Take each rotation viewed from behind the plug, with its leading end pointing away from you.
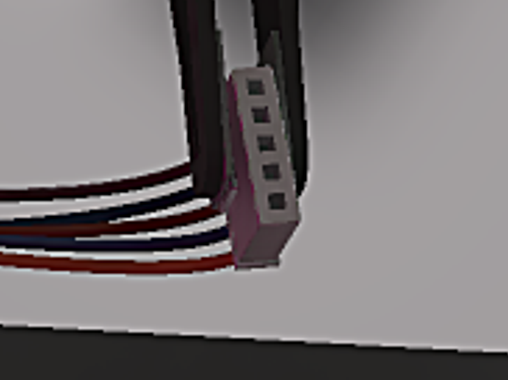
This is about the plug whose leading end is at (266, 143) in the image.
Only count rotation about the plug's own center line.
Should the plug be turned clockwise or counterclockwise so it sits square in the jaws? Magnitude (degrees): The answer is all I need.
5 deg counterclockwise

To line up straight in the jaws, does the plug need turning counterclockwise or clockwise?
counterclockwise

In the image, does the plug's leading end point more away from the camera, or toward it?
toward
